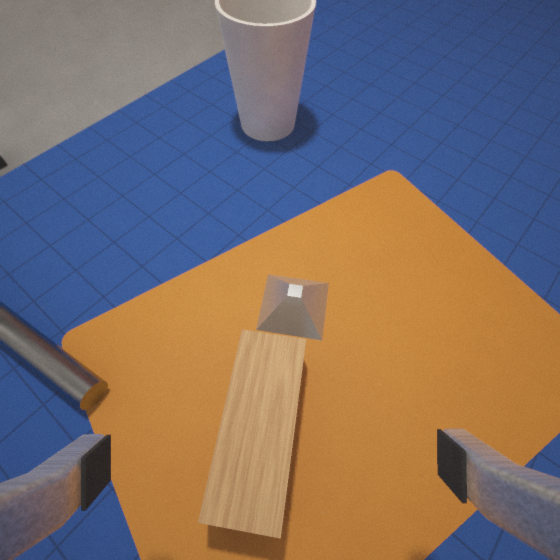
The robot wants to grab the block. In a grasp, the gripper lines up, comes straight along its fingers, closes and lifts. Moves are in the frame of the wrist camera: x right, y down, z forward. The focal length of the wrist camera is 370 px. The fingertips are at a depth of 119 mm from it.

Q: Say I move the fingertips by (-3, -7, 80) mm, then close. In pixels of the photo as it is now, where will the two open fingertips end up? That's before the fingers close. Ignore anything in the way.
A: (174, 372) and (369, 369)

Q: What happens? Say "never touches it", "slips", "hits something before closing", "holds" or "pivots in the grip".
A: never touches it
